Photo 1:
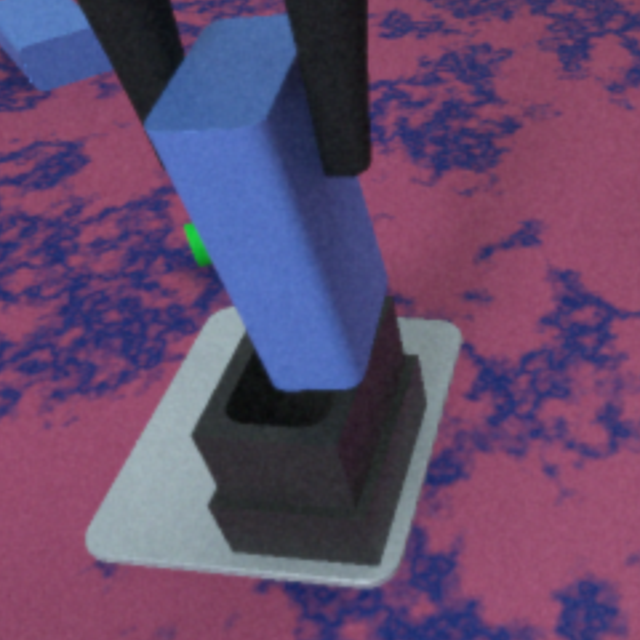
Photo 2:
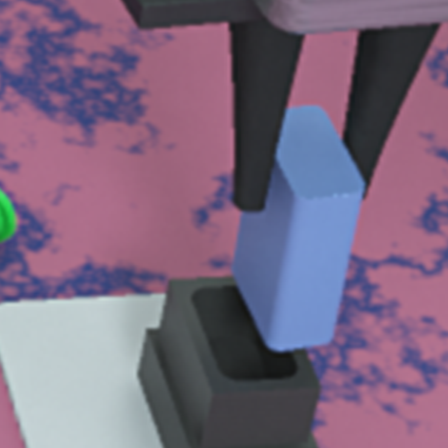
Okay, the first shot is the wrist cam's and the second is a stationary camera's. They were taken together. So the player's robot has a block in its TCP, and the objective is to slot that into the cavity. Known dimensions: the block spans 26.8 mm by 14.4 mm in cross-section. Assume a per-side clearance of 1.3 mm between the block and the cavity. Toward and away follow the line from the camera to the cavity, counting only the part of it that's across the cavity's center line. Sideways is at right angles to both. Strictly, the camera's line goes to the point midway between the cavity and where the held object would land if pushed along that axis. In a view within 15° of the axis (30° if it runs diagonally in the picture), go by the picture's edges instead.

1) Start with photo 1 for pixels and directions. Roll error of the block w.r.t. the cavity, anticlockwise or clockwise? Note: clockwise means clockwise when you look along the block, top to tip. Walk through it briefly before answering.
Across its tip, its midline runs from [289, 328] to [377, 326]
Matched to the cavity, that would run from [290, 326] to [376, 328]
So it's rolled about 4° anticlockwise
Answer: anticlockwise
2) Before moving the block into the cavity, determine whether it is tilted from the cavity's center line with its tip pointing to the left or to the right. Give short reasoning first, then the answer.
Tip at [333, 327]
30 mm back along its center line: [268, 161]
If it were straight, that would be at [285, 156]
The difference has a component of 17.2 px to the left
At about 7.75 px/mm, that's 17.2 / 7.75 = 2.2 mm
Its top leans asin(2.2 / 30) = 4° that way, so its tip points to the right
Answer: right
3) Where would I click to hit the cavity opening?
[298, 360]
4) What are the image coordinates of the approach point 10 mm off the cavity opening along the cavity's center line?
[283, 314]
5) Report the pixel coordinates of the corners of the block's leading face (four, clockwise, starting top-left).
[308, 273], [391, 270], [361, 389], [268, 390]
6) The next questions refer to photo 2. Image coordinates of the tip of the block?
[281, 302]
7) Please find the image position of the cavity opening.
[243, 332]
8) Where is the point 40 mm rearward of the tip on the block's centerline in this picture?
[308, 161]
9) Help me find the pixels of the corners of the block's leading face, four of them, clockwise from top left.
[227, 263], [292, 254], [337, 342], [270, 352]
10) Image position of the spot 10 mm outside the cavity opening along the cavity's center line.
[252, 297]
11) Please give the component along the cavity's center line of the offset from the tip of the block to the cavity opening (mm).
7.0 mm
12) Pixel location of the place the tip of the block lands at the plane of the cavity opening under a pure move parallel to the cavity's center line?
[275, 327]
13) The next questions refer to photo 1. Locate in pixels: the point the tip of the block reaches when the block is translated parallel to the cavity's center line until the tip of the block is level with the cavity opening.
[342, 359]
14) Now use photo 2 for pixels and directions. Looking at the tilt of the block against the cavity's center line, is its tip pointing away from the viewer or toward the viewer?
away
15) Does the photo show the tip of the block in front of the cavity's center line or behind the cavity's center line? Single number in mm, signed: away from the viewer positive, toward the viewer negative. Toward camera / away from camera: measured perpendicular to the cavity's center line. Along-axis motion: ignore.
3.9
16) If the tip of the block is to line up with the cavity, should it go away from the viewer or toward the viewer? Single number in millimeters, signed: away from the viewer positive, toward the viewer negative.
-3.9
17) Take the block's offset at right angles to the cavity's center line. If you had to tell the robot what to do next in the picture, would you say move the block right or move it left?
I'd say move it left.
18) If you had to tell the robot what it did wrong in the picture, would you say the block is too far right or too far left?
I'd say it's too far right.
